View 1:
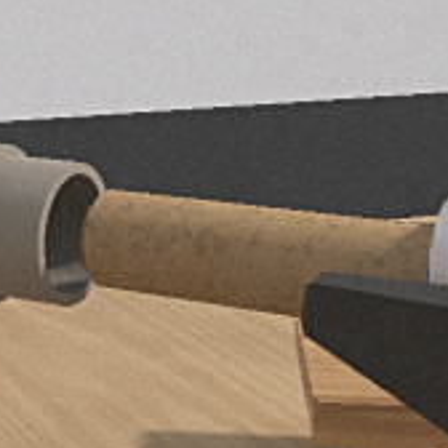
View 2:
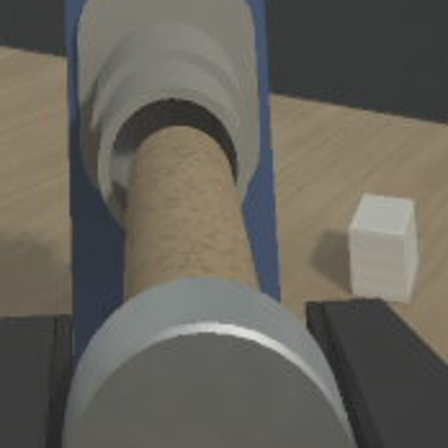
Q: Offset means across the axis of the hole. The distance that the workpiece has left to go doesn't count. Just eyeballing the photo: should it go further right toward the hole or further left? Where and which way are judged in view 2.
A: It should go further left.
